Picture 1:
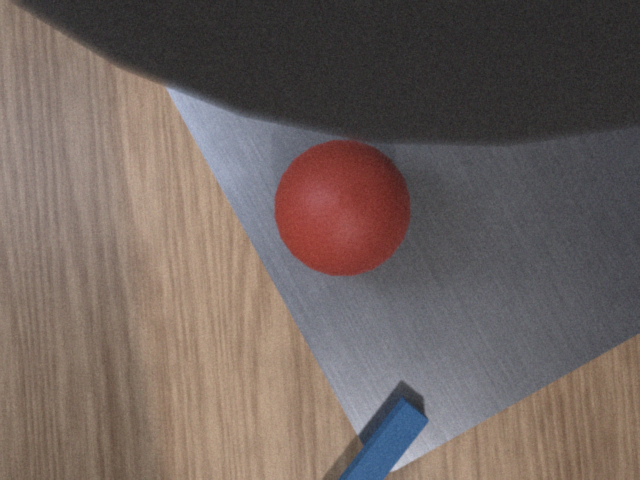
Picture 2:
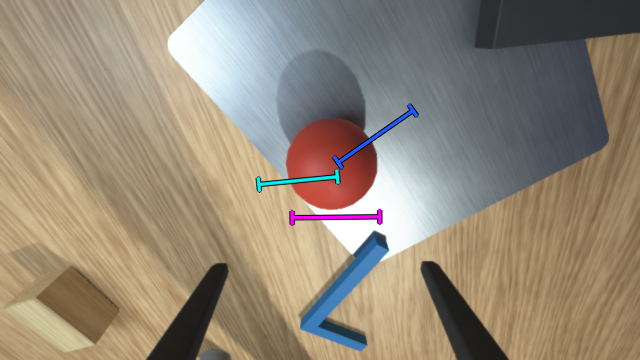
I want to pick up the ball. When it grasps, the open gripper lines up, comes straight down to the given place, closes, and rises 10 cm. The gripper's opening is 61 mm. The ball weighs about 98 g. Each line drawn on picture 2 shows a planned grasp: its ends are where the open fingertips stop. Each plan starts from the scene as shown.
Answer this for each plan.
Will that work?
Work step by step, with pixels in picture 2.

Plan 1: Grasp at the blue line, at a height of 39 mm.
Open fingertips: [338, 162] and [413, 110]
Way in: a finger hits the ball at [337, 185].
Answer: No

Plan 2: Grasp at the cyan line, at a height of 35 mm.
Open fingertips: [258, 184] and [337, 176]
Way in: a finger hits the ball at [340, 195].
Answer: No
